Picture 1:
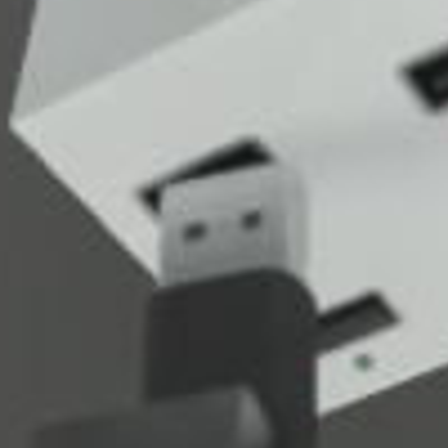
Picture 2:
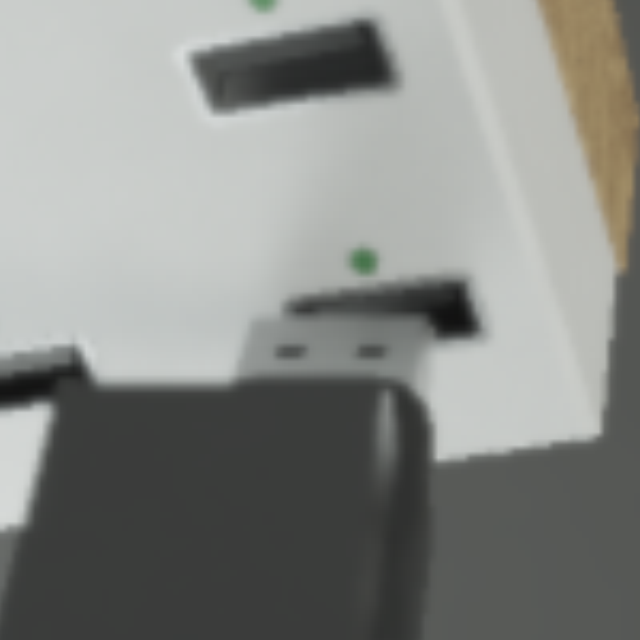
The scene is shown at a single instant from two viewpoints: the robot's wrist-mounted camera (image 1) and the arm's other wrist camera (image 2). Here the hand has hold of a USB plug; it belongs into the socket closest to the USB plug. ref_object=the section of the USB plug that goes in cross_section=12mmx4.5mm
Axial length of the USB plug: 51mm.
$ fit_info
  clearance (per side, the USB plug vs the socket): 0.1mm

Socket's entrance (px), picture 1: [210, 186]
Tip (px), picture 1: [236, 187]
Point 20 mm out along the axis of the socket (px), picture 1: [190, 348]
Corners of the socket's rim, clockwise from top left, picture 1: [137, 193], [252, 140], [283, 178], [170, 229]
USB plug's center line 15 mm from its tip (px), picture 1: [231, 331]
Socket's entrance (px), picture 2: [388, 321]
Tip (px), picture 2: [343, 344]
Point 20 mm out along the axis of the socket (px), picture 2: [350, 514]
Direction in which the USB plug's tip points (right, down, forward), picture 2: [-0.02, -0.56, 0.83]
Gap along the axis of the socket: 1.9 mm
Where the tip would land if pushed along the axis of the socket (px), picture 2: [346, 328]
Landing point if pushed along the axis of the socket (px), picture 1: [237, 173]
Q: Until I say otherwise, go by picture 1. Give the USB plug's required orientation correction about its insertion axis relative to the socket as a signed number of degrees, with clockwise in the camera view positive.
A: -12°
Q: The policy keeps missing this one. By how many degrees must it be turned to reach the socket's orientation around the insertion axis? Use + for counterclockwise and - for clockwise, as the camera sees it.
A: 12°
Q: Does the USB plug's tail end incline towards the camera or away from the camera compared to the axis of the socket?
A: Away
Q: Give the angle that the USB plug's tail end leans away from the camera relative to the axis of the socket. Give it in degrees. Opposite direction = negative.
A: 10
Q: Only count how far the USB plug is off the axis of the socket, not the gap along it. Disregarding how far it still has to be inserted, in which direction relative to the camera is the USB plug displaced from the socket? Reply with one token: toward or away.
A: toward
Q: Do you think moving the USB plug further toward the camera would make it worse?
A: Yes
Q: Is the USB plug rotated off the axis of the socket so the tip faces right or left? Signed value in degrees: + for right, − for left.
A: -4
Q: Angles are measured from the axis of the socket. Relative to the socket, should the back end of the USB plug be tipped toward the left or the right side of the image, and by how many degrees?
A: Toward the left side, 4 degrees
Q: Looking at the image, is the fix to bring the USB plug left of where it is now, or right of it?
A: The fix is to bring it left.
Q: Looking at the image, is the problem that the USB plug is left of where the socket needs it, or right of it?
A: It's right of it.
